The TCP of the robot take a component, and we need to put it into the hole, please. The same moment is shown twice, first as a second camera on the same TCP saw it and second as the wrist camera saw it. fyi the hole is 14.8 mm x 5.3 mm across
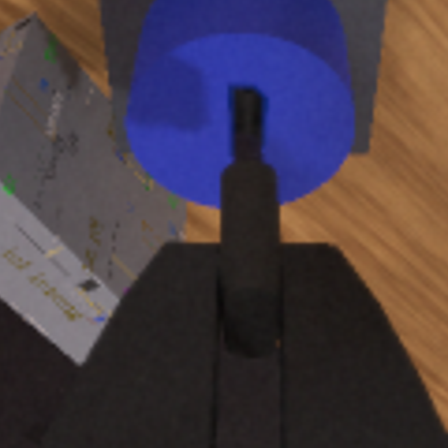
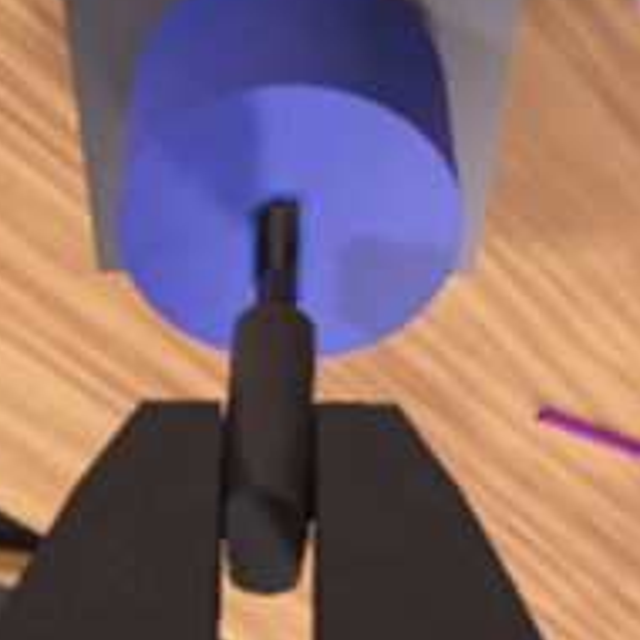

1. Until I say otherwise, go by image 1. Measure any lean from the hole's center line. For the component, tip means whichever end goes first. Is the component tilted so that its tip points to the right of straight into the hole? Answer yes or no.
no
